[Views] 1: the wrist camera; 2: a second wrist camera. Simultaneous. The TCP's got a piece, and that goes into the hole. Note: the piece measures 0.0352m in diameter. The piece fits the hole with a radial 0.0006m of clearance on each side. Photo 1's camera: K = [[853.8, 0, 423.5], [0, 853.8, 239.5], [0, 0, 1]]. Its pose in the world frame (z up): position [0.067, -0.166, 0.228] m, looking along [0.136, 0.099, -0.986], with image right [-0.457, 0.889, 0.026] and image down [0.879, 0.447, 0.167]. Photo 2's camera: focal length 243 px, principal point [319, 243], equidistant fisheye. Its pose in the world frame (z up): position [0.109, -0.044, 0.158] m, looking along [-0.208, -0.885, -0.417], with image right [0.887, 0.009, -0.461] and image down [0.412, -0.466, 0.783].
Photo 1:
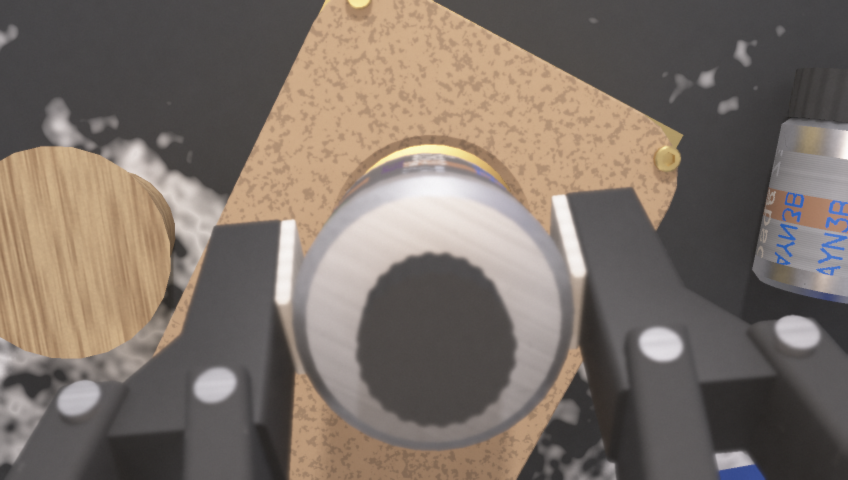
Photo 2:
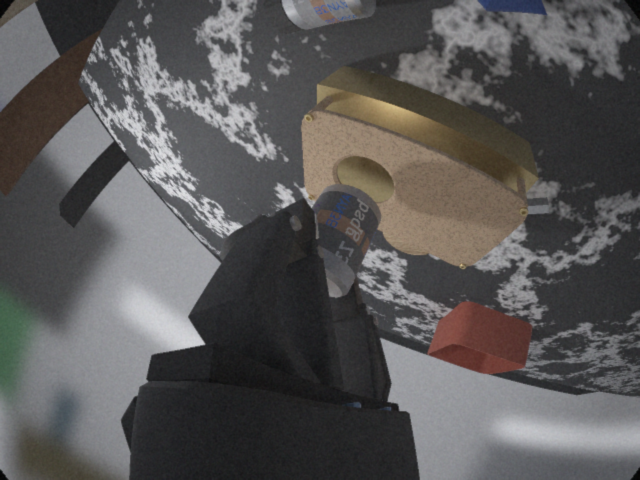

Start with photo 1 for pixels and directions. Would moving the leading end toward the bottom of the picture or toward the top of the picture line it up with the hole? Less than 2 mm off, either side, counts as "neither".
neither

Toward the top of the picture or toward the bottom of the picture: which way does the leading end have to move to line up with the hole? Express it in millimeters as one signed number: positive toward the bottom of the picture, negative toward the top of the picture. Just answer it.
0.5

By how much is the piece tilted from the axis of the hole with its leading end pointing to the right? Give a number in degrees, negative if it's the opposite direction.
1

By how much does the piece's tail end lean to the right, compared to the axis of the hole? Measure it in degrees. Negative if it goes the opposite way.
-1
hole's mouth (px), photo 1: [431, 237]
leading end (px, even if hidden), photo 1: [427, 251]
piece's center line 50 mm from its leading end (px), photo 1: [434, 328]
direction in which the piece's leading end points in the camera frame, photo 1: [-0.01, -0.17, 0.99]
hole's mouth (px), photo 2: [363, 183]
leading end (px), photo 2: [351, 205]
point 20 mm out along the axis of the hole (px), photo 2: [350, 207]
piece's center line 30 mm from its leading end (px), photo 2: [327, 250]
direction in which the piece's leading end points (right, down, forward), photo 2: [0.45, -0.79, 0.41]
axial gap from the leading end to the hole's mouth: 17.5 mm
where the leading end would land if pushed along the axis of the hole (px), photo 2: [363, 184]
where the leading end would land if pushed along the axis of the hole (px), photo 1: [424, 235]
